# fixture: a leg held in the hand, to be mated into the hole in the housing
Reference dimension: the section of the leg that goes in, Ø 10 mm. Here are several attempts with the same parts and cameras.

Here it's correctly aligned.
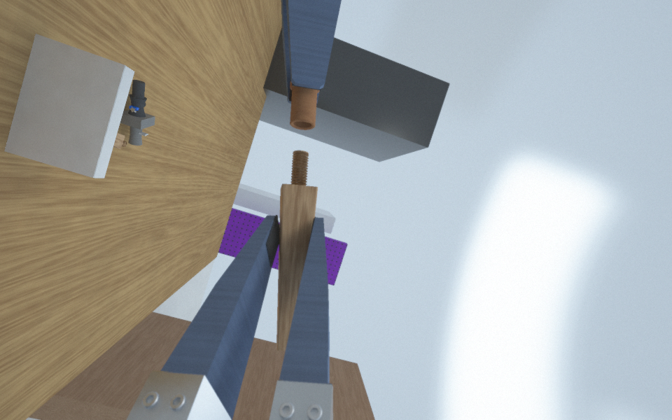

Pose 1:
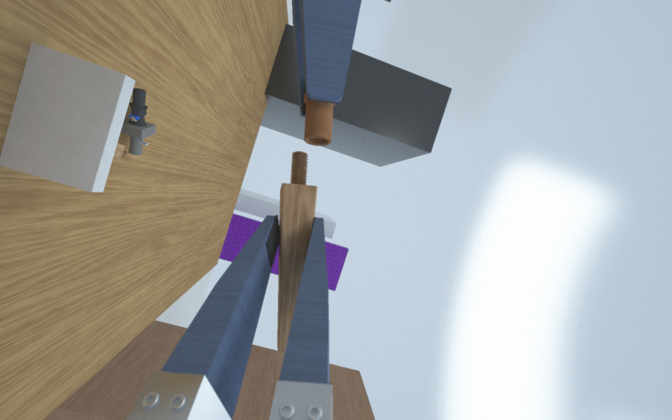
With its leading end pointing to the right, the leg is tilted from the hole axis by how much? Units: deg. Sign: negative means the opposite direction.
0
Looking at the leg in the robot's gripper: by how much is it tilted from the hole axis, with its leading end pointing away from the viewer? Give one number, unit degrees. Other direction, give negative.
+3
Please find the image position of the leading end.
[300, 153]
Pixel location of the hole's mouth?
[317, 141]
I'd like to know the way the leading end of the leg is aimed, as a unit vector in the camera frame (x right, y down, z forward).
[0.03, -0.98, 0.18]

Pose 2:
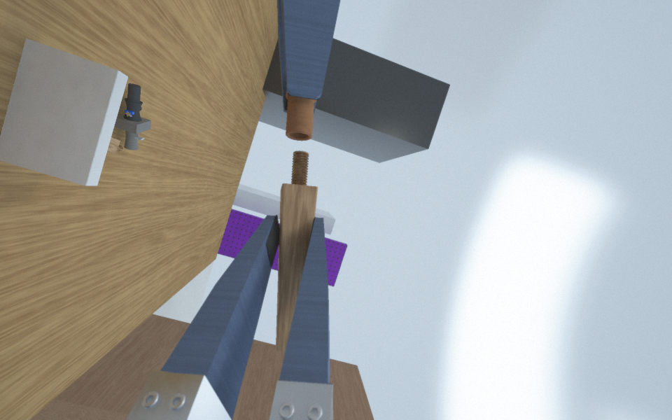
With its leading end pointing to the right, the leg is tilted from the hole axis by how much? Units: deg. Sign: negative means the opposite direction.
0
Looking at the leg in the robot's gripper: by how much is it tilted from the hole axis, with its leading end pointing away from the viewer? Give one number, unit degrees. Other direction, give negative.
+2
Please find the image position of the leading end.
[301, 153]
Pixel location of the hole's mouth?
[298, 136]
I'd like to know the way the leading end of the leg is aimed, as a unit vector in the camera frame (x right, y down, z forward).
[0.05, -0.99, 0.14]

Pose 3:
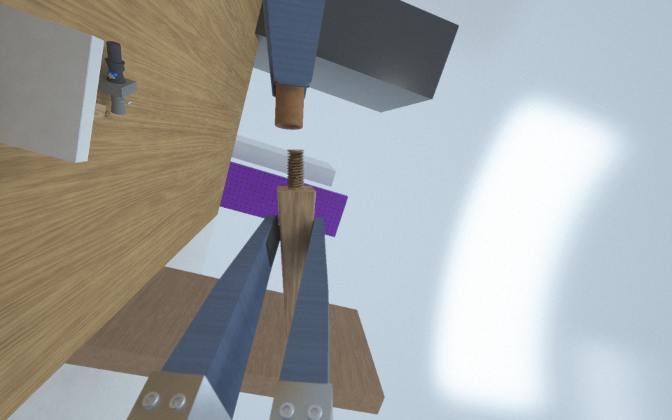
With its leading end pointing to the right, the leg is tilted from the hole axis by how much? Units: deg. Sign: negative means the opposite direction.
-2
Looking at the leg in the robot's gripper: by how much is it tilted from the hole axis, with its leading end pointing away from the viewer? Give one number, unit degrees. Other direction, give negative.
-10
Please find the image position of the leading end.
[295, 149]
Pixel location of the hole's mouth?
[288, 126]
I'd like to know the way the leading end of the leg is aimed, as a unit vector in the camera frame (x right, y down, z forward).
[0.03, -0.97, -0.23]

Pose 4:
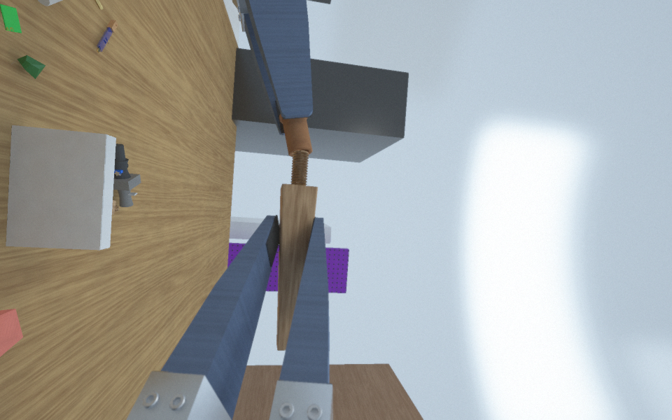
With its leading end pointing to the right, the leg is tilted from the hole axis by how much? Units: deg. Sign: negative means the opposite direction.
+14
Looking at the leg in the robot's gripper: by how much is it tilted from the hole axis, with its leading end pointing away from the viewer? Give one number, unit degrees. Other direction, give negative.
-2
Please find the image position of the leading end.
[300, 152]
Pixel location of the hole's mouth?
[300, 153]
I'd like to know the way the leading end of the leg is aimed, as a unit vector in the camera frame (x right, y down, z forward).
[0.05, -0.99, 0.12]

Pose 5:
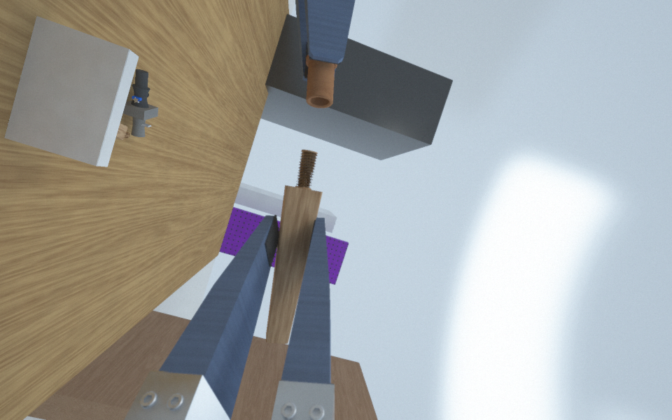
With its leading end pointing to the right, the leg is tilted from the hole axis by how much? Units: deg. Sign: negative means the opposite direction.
+7
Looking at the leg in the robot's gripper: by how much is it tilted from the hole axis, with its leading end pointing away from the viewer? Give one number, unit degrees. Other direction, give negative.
-10
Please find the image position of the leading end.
[309, 151]
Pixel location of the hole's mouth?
[319, 102]
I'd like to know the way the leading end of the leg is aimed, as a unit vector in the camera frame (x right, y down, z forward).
[0.18, -0.98, -0.04]

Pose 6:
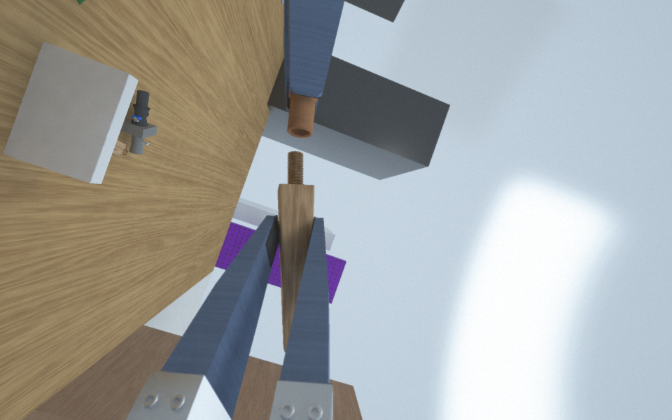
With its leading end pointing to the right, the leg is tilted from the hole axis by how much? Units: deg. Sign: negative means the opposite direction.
-6
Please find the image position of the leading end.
[295, 153]
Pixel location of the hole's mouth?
[299, 133]
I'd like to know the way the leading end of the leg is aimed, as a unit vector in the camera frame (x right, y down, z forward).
[-0.02, -0.99, 0.17]

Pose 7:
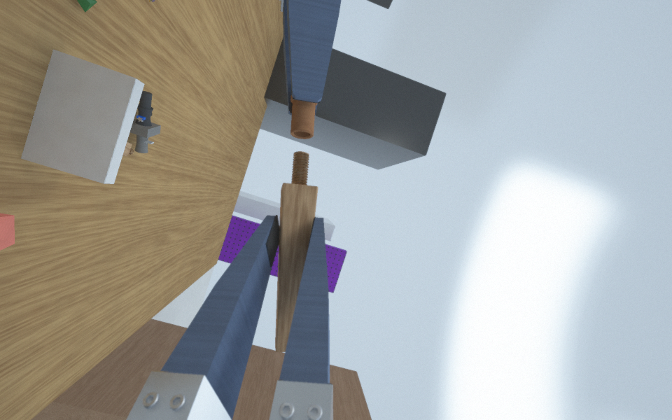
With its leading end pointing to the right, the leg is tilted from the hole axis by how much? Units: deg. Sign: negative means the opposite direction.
0
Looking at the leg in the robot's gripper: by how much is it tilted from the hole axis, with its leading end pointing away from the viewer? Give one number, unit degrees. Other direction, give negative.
+2
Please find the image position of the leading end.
[301, 154]
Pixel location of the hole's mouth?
[301, 135]
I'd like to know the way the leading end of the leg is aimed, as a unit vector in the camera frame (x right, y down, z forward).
[0.05, -0.98, 0.18]
